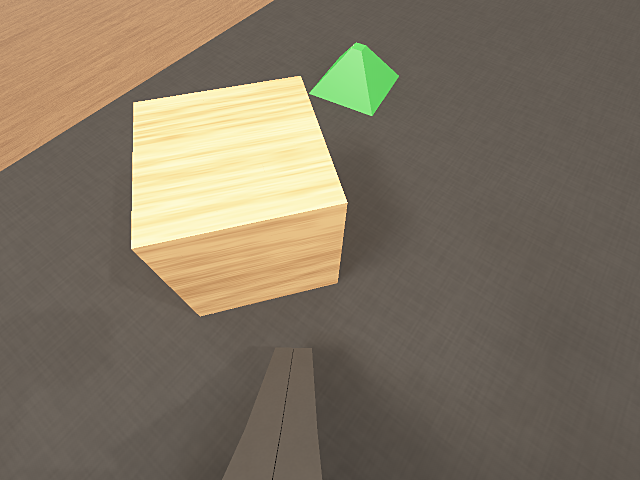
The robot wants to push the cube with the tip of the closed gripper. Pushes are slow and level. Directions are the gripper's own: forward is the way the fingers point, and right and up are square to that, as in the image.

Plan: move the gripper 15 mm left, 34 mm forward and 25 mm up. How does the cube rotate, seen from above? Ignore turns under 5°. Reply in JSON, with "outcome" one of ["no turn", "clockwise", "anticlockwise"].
{"outcome": "no turn"}
